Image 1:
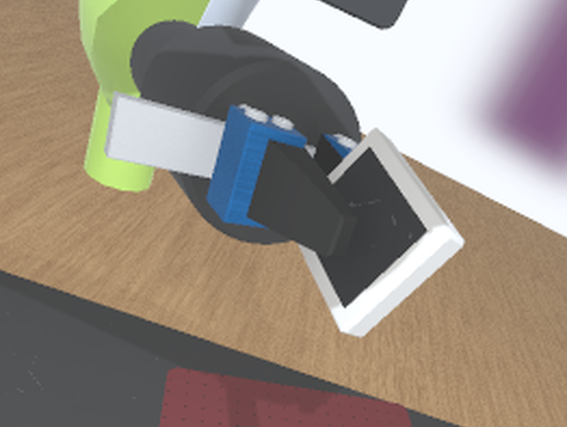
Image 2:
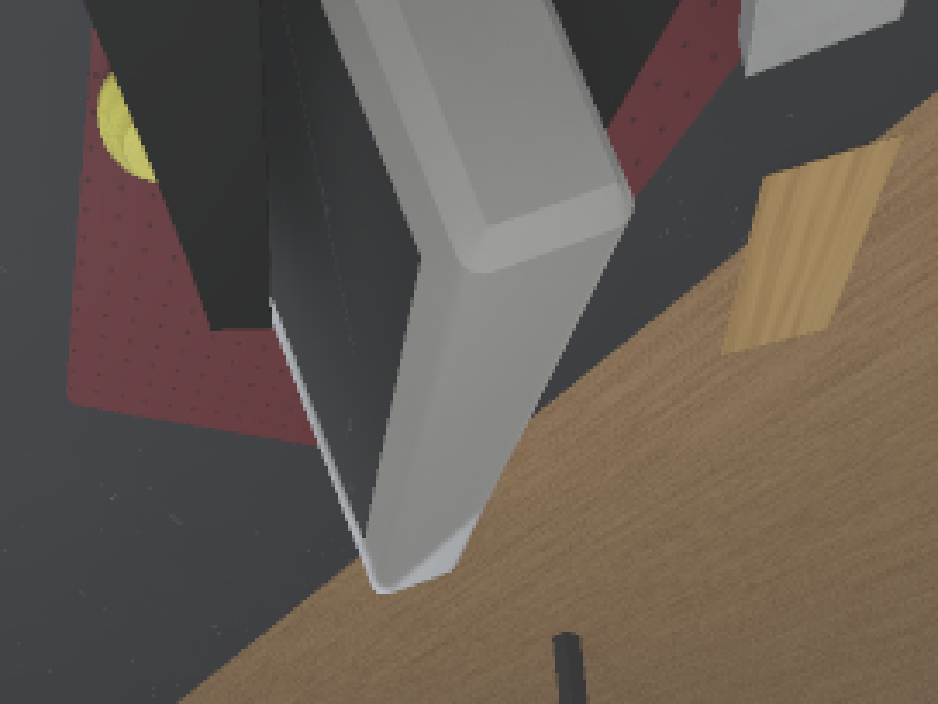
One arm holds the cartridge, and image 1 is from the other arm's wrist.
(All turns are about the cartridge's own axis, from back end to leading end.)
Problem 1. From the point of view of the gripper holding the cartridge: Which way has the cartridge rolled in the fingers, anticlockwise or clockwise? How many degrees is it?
Anticlockwise, 18°

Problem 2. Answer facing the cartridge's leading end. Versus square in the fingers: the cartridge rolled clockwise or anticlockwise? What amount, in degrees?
Clockwise, 18°

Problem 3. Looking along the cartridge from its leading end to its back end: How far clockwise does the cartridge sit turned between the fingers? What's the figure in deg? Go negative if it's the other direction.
18
